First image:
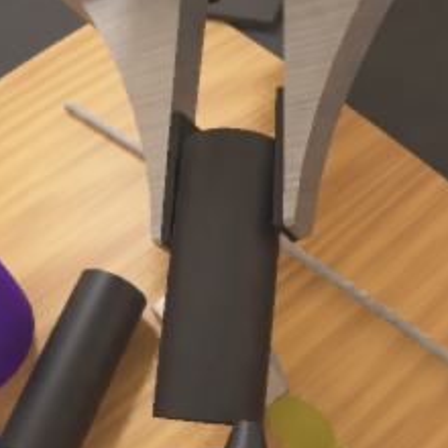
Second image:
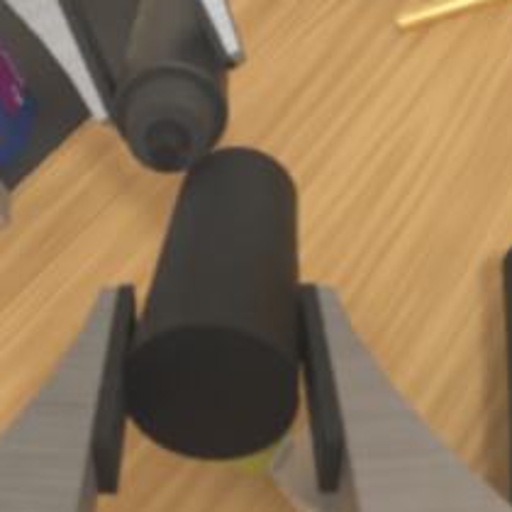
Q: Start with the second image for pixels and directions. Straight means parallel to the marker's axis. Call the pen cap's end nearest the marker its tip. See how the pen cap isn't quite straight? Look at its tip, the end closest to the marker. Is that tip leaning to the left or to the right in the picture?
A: Right
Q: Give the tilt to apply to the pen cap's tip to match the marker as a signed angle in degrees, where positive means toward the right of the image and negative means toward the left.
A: -5°
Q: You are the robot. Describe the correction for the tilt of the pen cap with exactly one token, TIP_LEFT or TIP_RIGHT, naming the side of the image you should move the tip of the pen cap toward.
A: TIP_LEFT
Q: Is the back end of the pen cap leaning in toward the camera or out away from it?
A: toward
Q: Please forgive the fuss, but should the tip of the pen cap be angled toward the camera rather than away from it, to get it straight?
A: Yes
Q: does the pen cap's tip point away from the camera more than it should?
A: yes
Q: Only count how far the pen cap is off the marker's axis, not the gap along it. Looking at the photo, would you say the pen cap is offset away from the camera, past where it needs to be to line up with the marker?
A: Yes
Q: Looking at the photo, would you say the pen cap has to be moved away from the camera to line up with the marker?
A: No
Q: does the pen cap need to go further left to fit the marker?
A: yes
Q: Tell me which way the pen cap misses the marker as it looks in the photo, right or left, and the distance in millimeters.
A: Right, 12 millimeters
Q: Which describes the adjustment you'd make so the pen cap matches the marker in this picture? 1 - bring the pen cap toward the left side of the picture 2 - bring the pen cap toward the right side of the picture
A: 1
